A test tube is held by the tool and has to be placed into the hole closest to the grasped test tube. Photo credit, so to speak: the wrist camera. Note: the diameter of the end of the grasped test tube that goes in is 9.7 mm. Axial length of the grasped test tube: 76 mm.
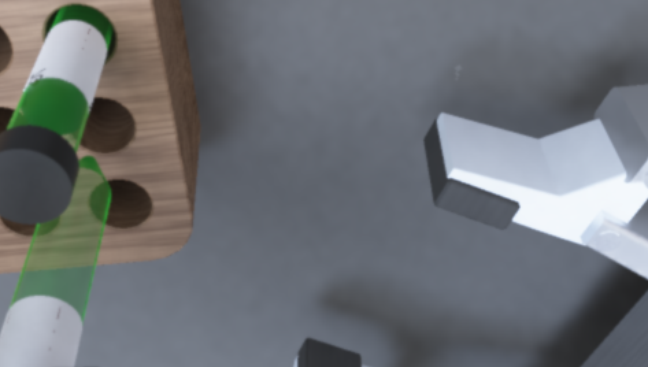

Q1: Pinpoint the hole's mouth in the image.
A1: (101, 127)
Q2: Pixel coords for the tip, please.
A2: (89, 161)
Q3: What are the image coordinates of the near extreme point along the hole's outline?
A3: (109, 99)
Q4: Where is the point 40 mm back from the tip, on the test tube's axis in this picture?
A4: (40, 338)
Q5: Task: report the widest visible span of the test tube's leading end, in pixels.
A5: 15 px
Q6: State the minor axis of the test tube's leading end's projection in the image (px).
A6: 12 px
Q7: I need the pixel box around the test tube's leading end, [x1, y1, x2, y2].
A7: [81, 155, 96, 167]
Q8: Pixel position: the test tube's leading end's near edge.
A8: (90, 155)
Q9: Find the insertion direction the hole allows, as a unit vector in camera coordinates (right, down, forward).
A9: [-0.02, -0.55, 0.84]
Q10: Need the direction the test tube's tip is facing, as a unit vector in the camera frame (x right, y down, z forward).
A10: [-0.01, -0.54, 0.84]
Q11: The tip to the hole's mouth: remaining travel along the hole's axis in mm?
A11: 11 mm
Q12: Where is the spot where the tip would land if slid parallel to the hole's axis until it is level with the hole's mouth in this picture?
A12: (98, 127)
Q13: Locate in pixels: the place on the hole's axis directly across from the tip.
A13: (92, 161)
